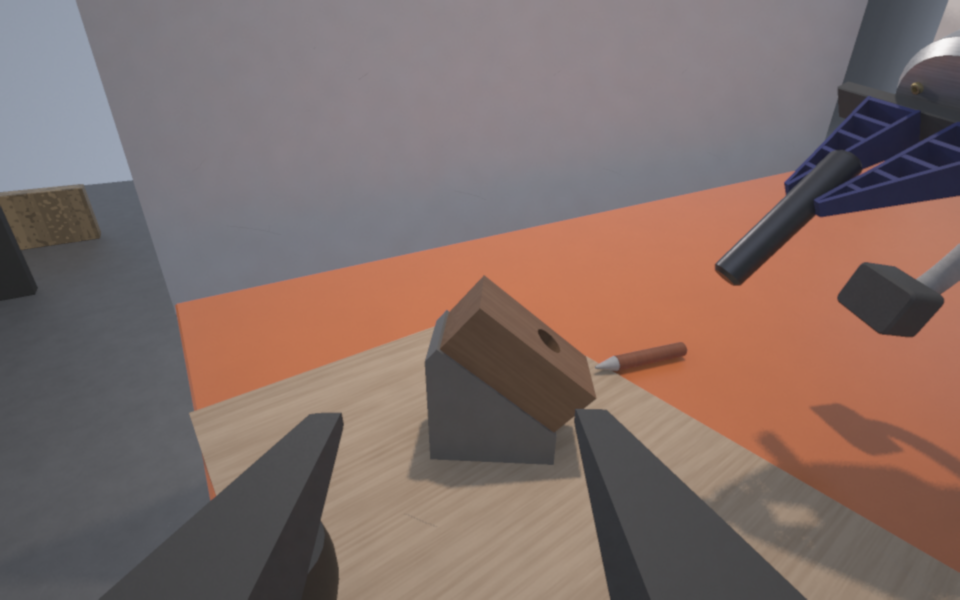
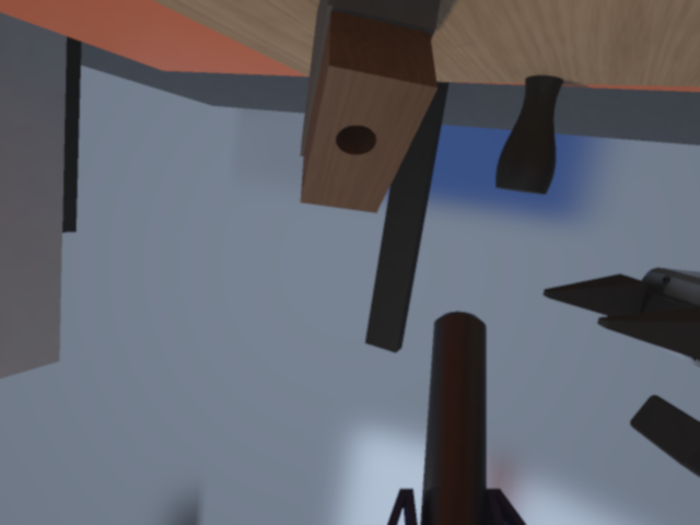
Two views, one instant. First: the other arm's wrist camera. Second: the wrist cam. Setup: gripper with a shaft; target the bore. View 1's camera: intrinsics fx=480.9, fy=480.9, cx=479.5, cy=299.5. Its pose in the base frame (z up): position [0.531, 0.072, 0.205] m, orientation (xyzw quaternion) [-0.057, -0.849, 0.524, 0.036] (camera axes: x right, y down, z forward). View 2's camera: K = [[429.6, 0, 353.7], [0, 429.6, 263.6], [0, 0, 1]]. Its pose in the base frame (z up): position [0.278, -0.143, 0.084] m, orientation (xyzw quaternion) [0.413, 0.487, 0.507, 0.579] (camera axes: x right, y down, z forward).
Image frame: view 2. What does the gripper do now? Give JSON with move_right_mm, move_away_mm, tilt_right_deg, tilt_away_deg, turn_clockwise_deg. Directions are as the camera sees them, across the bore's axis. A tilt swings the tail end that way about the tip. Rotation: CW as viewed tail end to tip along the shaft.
{"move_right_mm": -31.0, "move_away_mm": 13.4, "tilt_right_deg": 9, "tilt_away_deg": 5, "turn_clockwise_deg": 0}
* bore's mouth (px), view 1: (549, 340)
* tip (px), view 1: (724, 277)
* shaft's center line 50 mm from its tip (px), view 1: (814, 192)
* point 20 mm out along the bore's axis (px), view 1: (575, 316)
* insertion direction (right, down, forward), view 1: [-0.64, 0.67, 0.38]
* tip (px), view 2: (459, 319)
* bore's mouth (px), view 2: (356, 140)
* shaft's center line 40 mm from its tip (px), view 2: (454, 473)
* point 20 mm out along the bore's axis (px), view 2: (356, 178)
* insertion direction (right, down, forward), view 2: [0.00, -0.88, 0.48]
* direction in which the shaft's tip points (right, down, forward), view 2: [0.16, -0.84, 0.52]
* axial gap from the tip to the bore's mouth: 85.8 mm
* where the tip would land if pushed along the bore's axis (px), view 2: (432, 107)
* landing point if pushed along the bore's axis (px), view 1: (585, 391)
